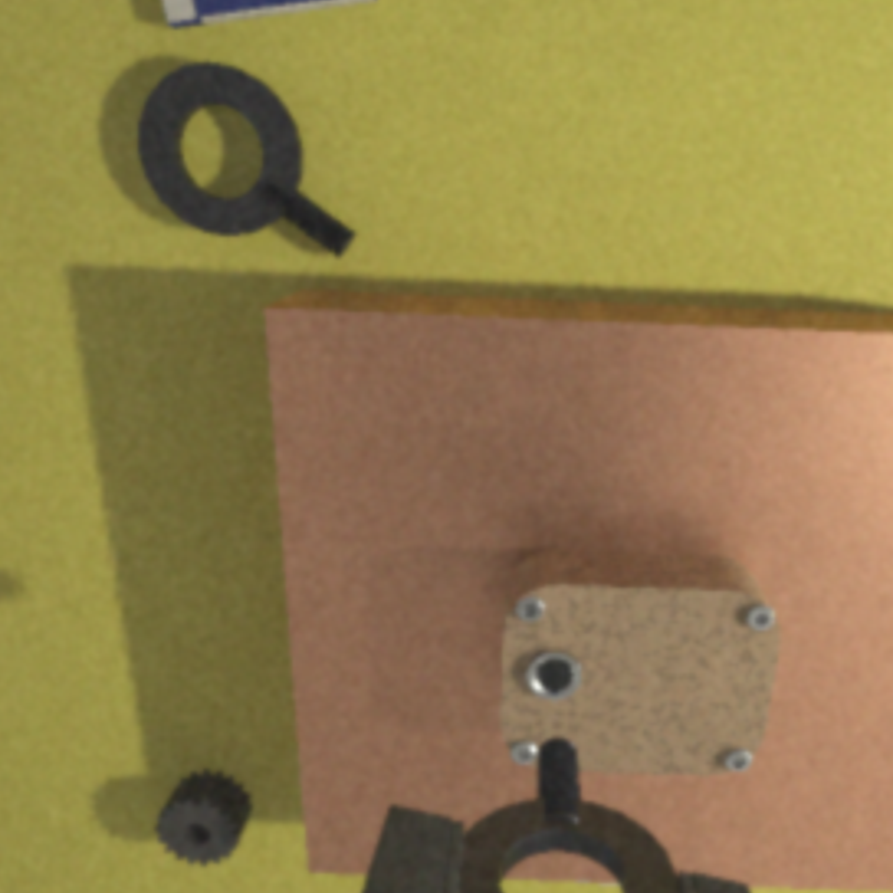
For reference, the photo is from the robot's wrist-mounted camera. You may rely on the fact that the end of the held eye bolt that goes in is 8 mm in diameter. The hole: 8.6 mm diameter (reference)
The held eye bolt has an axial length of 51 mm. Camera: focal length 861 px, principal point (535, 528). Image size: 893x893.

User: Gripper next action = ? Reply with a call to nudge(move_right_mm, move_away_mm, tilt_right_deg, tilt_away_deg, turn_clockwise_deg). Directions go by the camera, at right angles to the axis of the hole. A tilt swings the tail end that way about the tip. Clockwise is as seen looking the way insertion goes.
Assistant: nudge(-0.1, 0.1, 0, 0, 0)

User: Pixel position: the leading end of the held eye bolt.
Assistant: (557, 753)

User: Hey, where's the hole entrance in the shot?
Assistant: (554, 677)

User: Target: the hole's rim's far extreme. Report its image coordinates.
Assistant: (555, 693)

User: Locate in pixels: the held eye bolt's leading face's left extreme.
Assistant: (537, 753)

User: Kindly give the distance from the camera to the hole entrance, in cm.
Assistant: 19.2 cm

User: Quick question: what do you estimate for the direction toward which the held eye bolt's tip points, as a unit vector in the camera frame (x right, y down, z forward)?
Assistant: [0.00, -0.38, 0.93]

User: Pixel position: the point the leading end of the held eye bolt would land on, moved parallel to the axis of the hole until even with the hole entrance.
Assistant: (554, 676)

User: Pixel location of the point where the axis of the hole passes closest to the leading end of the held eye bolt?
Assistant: (557, 753)
